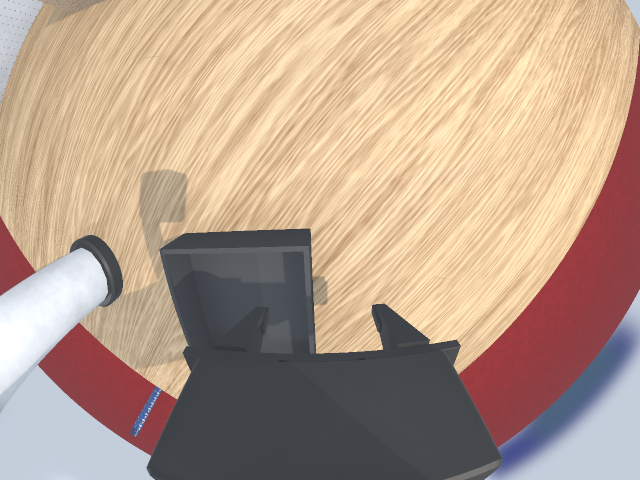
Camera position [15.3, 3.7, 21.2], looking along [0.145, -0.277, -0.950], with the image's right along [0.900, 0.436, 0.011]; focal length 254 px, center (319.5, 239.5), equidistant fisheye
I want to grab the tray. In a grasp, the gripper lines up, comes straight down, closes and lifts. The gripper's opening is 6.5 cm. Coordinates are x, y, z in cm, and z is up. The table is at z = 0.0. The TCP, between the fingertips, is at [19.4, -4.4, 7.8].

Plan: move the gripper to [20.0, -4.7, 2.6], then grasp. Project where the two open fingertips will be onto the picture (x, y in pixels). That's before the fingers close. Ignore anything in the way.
[285, 281] and [363, 279]

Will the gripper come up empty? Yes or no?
No
